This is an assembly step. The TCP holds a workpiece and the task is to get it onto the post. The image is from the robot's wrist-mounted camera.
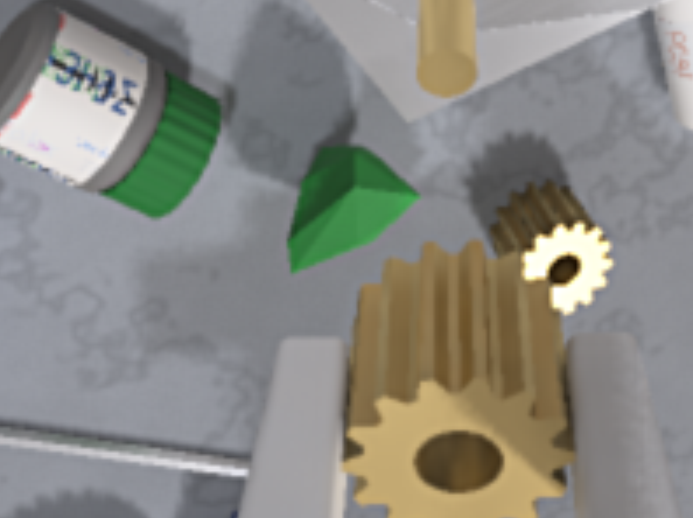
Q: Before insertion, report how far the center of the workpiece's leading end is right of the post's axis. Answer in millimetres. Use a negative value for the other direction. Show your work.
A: Leading end at [456, 317], post at [446, 73]
Gap along the axis ≈ 39.0 mm
Pushed straight on, it lands at [454, 79]
Its miss has a component of 7.9 px right
Scale that way ≈ 7.1 px/mm
Offset = 7.9 / 7.1 = 1.1 mm
Answer: 1.1
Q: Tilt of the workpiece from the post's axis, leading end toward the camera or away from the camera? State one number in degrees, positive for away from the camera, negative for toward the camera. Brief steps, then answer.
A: Leading end at [456, 317]
10 mm back along its center line: [457, 396]
If it were straight, that would be at [457, 400]
The difference has a component of 4.1 px toward the camera
At about 6.31 px/mm, that's 4.1 / 6.31 = 0.6 mm
Its back end leans asin(0.6 / 10) = 3° that way, so its leading end points away from the camera
Answer: 3
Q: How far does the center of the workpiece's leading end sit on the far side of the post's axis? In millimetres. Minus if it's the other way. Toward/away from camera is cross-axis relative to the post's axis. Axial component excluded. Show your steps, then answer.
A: Leading end at [456, 317], post at [446, 73]
Gap along the axis ≈ 39.0 mm
Pushed straight on, it lands at [454, 79]
Its miss has a component of 5.7 px away from the camera
Scale that way ≈ 5.52 px/mm
Offset = 5.7 / 5.52 = 1.0 mm
Answer: 1.0
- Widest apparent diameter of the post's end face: 62 px
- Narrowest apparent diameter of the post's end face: 48 px
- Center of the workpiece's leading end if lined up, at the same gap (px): [446, 311]
